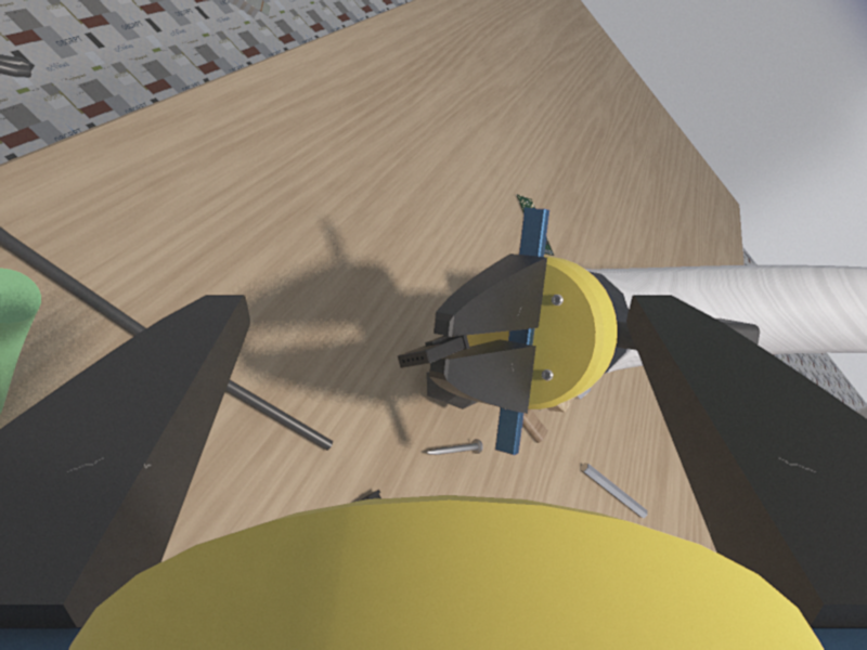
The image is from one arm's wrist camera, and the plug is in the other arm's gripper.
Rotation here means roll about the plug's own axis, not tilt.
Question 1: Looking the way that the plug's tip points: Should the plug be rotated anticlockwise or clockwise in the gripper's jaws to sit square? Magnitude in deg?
19.2° anticlockwise
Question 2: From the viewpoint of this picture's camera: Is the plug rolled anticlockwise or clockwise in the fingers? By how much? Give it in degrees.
19.2° anticlockwise
